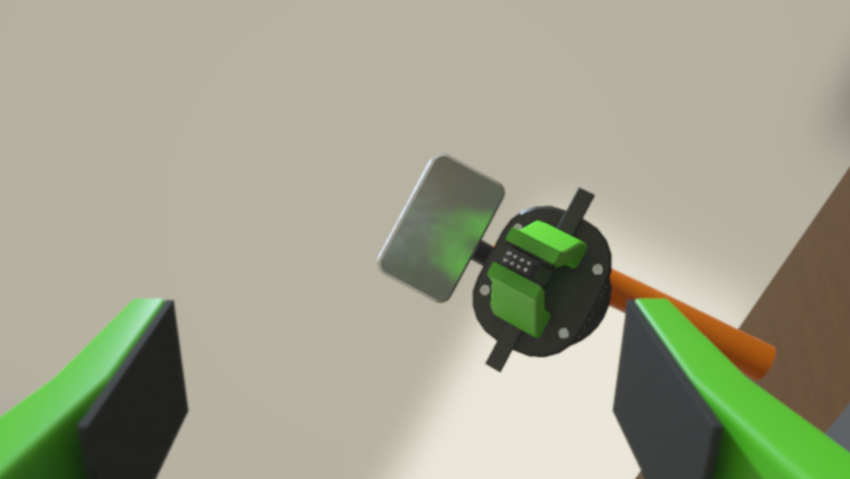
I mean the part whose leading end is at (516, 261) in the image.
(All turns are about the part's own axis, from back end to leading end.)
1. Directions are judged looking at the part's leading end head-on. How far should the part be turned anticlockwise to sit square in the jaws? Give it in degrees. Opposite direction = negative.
-2

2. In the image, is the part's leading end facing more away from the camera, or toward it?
Toward
